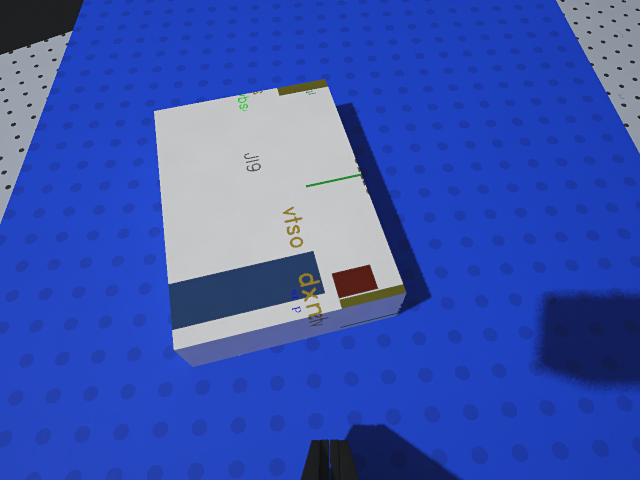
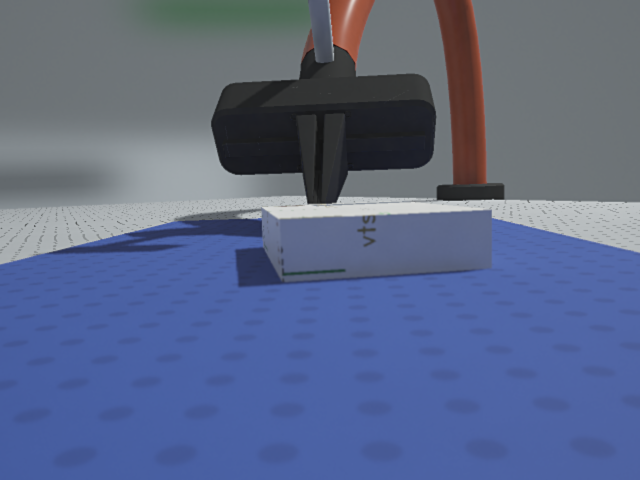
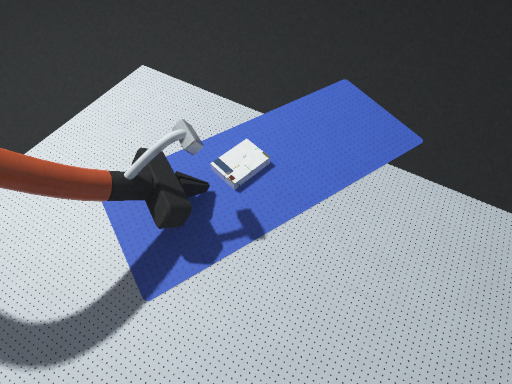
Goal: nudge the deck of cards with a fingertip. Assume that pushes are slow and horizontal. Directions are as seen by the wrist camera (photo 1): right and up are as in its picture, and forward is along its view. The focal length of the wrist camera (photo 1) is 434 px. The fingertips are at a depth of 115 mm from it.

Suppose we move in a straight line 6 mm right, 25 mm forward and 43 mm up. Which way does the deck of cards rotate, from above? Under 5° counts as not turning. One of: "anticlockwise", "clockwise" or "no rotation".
anticlockwise
